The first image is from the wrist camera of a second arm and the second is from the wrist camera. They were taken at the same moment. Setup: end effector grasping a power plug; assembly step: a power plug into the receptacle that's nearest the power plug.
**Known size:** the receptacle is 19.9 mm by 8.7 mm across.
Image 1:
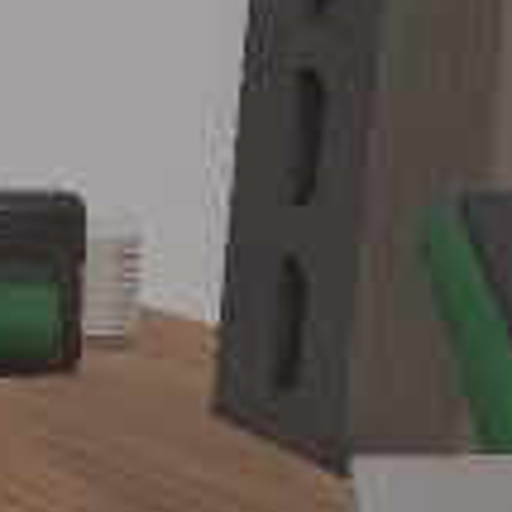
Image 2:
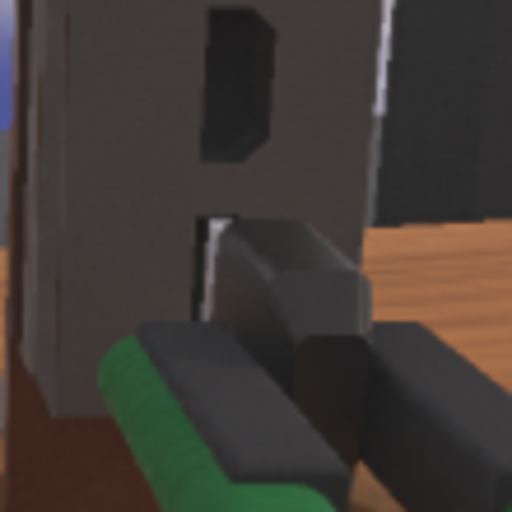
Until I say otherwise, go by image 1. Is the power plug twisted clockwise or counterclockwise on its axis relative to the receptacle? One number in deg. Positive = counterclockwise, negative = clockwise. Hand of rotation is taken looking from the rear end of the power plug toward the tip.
-0.3

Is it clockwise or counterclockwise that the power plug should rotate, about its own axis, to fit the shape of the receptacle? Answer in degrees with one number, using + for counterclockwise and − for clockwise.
+0.3

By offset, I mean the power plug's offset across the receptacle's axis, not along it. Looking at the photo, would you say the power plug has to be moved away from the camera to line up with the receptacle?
No

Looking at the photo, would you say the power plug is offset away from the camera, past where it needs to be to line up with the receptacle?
Yes

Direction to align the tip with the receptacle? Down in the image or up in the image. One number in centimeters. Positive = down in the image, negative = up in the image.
+0.57

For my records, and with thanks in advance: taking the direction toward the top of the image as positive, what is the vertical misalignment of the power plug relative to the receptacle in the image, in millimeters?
+5.7 mm
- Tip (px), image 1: x=129, y=281
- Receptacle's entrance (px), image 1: x=288, y=326
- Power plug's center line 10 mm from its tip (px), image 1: x=61, y=282
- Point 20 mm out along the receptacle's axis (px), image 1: x=159, y=324
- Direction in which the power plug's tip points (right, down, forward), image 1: [0.89, 0.03, 0.45]
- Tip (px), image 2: x=237, y=300
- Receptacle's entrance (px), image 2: x=225, y=289
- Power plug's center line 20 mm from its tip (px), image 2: x=285, y=360
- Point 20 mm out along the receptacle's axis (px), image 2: x=267, y=335
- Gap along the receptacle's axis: 2.30 cm
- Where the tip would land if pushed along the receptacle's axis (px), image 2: x=192, y=252
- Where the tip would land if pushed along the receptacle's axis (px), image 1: x=276, y=286

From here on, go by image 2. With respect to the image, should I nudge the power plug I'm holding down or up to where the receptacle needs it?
down

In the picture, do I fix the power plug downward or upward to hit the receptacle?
Fix it downward in the picture.
